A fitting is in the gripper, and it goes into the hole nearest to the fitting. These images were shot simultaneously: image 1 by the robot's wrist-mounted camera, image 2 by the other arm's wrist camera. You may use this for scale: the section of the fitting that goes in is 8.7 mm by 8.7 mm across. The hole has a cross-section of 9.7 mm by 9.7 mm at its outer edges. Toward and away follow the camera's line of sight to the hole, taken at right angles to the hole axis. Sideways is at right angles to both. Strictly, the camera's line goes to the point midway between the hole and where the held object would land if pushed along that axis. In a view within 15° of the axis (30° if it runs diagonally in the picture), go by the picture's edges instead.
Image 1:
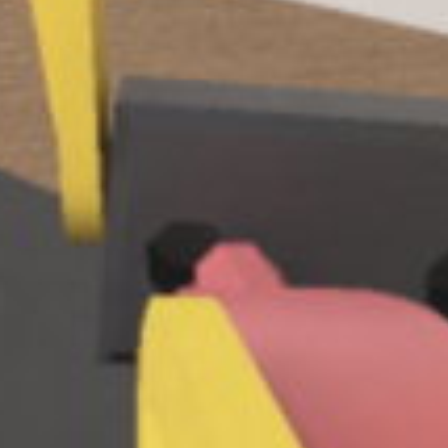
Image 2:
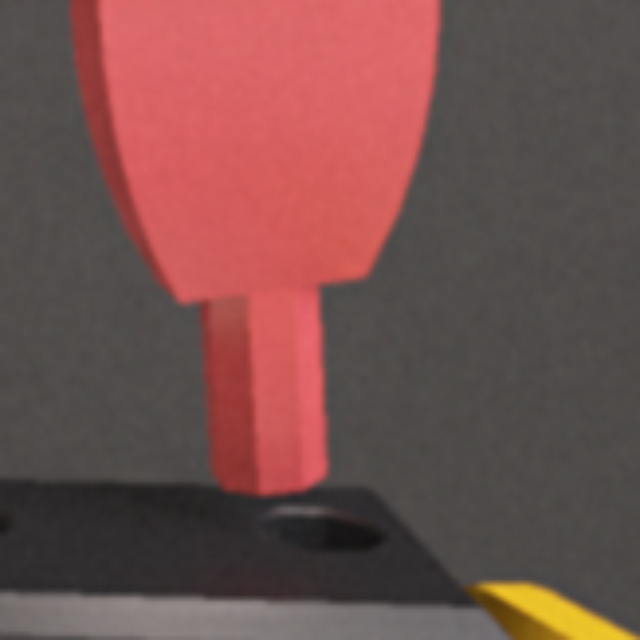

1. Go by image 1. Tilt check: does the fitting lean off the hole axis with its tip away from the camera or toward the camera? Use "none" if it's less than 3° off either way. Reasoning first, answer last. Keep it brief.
Tip at (233, 280)
30 mm back along its center line: (290, 373)
If it were straight, that would be at (242, 366)
The difference has a component of 8.8 px away from the camera
At about 10.16 px/mm, that's 8.8 / 10.16 = 0.9 mm
Its tail end leans asin(0.9 / 30) = 2° that way, so its tip points toward the camera
Final answer: none

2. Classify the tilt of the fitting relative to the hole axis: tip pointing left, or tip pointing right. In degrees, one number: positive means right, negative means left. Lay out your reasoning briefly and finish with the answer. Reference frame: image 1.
Tip at (233, 280)
30 mm back along its center line: (290, 373)
If it were straight, that would be at (242, 366)
The difference has a component of 48.2 px right
At about 10.76 px/mm, that's 48.2 / 10.76 = 4.5 mm
Its tail end leans asin(4.5 / 30) = 9° that way, so its tip points left
Final answer: -9
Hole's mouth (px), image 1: (189, 266)
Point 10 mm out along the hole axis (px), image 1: (189, 289)
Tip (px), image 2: (267, 476)
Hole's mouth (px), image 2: (320, 528)
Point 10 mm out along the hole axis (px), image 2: (333, 420)
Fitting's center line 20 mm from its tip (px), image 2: (255, 252)
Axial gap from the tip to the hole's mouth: 4.7 mm
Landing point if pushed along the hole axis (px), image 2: (261, 527)
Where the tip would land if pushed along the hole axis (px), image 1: (232, 269)

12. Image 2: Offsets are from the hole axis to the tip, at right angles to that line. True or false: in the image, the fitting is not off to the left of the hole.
False

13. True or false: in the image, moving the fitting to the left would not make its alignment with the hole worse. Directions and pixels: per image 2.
False
